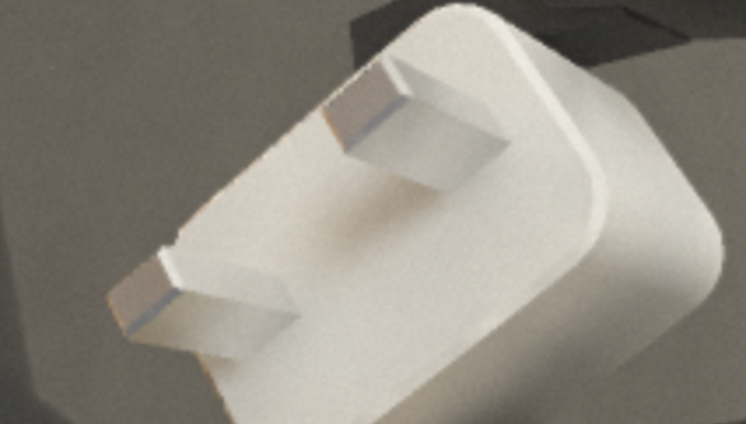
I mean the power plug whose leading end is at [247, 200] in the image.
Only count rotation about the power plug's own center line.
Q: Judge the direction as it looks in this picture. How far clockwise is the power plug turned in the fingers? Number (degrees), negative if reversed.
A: -28

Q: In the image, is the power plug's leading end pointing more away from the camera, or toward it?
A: Toward

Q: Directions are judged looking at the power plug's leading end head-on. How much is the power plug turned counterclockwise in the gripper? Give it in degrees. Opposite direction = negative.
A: 28
